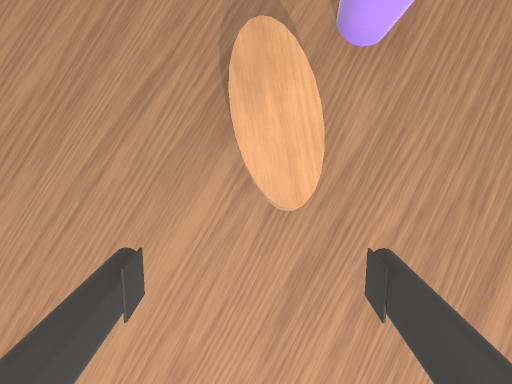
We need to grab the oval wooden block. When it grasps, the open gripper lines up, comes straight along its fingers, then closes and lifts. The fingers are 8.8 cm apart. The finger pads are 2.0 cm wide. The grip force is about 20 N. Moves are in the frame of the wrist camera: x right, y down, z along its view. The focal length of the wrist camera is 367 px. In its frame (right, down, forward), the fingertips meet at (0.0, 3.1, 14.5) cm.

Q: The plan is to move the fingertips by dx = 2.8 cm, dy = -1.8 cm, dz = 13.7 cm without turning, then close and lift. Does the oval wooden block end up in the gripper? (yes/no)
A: no
